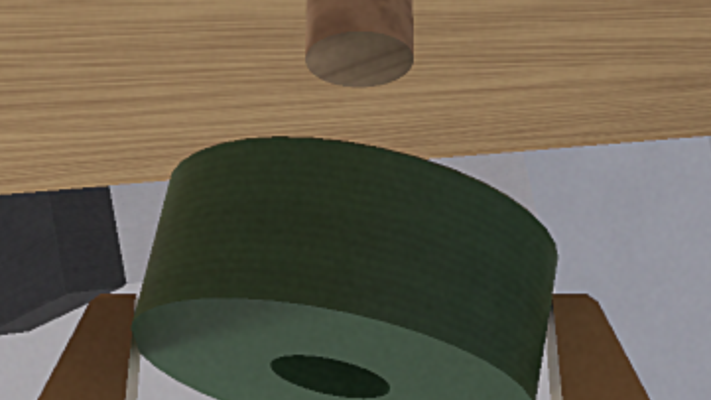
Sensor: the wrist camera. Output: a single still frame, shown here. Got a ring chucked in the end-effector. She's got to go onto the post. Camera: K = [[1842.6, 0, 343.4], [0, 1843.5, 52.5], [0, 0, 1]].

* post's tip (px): (359, 60)
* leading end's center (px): (362, 223)
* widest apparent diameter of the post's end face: 108 px
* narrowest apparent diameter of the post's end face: 56 px
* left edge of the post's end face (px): (305, 60)
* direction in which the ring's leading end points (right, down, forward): [0.20, -0.87, 0.45]
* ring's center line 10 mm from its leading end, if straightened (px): (363, 356)
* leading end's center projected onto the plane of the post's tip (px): (361, 90)
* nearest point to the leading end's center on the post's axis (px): (360, 195)
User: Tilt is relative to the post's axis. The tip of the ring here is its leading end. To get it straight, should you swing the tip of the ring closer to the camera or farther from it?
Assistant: farther
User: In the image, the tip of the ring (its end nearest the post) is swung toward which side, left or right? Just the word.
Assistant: right
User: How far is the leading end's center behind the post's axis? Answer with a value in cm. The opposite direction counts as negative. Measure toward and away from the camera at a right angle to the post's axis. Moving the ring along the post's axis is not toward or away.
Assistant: 0.43
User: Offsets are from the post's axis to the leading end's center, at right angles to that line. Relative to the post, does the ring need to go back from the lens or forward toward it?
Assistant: Forward toward the lens, 4.3 mm.
